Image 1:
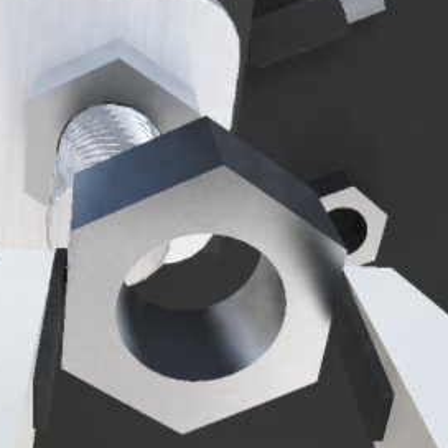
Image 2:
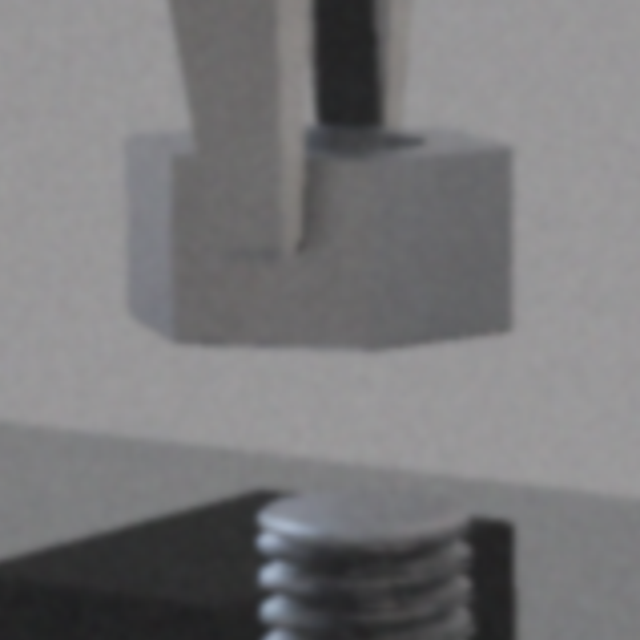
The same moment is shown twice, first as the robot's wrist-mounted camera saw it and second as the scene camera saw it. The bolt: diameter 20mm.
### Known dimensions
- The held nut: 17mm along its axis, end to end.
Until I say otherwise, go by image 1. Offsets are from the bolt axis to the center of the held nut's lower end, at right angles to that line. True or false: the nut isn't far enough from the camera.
True
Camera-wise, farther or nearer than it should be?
Nearer
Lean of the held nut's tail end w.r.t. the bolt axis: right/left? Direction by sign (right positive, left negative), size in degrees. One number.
1
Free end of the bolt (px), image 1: [108, 235]
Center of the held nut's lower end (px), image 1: [188, 245]
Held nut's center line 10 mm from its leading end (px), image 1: [196, 282]
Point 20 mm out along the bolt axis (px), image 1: [107, 300]
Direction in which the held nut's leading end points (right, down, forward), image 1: [-0.01, -0.47, 0.88]
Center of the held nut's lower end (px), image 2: [319, 324]
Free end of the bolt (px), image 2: [364, 508]
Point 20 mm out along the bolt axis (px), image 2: [358, 290]
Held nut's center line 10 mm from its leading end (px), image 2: [318, 217]
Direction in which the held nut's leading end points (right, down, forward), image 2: [-0.02, 0.98, 0.21]
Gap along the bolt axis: 15 mm
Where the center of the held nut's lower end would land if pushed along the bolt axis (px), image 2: [324, 484]
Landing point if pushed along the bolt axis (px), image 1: [181, 200]
